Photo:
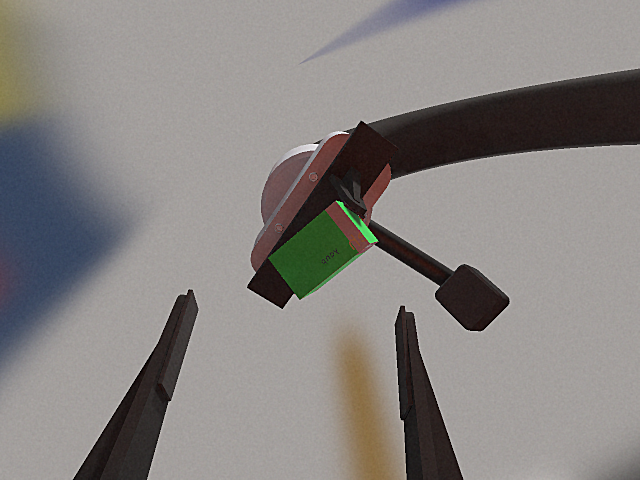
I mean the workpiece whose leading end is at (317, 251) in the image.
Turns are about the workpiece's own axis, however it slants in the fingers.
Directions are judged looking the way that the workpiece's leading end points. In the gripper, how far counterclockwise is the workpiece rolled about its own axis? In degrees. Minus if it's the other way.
14
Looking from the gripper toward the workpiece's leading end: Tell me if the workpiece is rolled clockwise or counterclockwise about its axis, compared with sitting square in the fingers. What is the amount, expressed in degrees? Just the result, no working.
14° counterclockwise
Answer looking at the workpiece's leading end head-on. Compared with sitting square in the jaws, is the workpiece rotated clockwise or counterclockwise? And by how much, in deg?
14° clockwise
